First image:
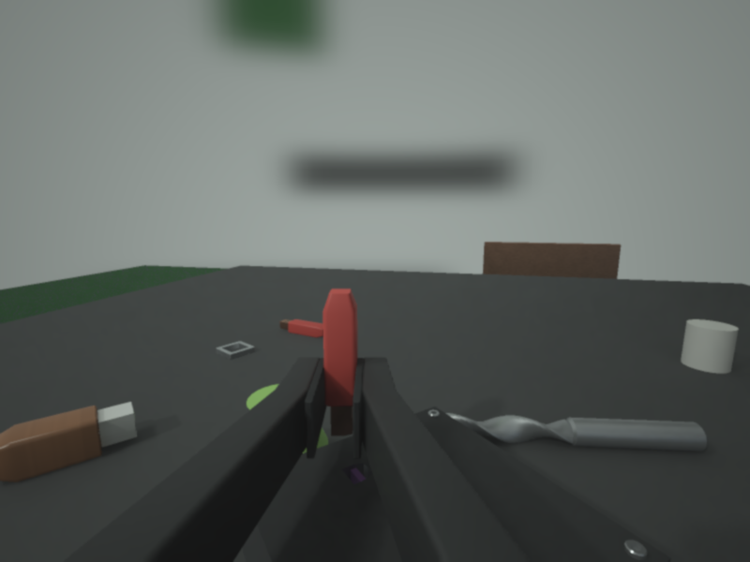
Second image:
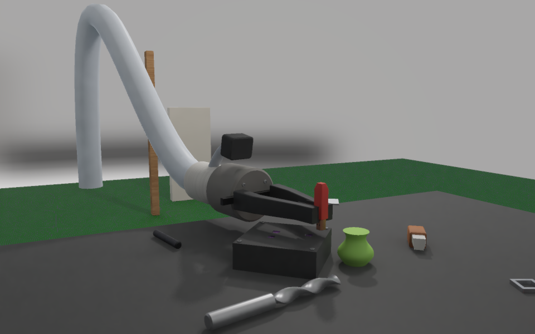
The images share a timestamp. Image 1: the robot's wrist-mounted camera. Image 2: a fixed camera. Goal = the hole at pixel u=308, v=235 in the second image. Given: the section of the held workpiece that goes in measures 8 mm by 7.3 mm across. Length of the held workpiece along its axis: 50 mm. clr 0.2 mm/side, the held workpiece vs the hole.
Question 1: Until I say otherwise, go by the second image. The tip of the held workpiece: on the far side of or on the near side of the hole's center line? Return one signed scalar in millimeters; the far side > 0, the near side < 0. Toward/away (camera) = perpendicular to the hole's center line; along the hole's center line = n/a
-3.9
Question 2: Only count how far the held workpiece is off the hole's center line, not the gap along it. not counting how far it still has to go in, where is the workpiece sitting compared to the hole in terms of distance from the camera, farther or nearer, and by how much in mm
nearer, 3.9 mm
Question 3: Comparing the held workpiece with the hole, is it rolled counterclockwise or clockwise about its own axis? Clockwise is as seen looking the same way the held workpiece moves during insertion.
clockwise
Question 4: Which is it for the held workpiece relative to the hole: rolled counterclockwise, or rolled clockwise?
clockwise
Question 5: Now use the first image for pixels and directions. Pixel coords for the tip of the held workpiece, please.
x=342, y=429
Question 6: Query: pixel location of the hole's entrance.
x=358, y=472
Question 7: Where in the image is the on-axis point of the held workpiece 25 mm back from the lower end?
x=341, y=363
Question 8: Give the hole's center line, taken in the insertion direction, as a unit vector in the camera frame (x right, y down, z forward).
[0.00, 0.98, 0.18]
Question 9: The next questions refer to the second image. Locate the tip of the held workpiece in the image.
x=320, y=229
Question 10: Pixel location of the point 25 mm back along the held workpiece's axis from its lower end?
x=321, y=206
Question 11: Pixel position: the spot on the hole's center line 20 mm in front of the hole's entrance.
x=309, y=217
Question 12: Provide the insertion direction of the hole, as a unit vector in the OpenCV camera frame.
[0.00, 0.99, 0.15]
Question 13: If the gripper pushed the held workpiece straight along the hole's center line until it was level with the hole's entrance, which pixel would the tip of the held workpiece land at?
x=320, y=236
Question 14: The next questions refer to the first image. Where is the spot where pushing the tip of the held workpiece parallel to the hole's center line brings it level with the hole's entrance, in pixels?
x=342, y=450
